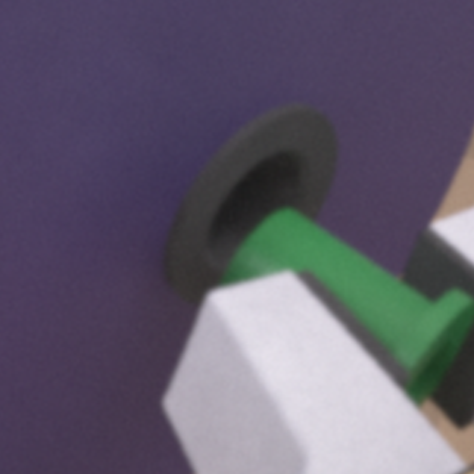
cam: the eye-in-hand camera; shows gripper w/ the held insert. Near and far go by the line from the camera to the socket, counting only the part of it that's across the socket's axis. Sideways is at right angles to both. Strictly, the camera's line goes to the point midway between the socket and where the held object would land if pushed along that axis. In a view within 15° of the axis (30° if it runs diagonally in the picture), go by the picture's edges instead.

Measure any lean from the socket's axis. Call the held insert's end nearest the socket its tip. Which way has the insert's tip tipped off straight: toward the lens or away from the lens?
Toward the lens, by 6.5°.
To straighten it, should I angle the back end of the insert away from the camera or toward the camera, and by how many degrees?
Toward the camera, 6.5 degrees
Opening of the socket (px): (259, 212)
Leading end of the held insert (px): (258, 262)
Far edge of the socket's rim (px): (281, 232)
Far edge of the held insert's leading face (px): (274, 276)
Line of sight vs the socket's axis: 58.0°
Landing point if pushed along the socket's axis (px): (236, 242)
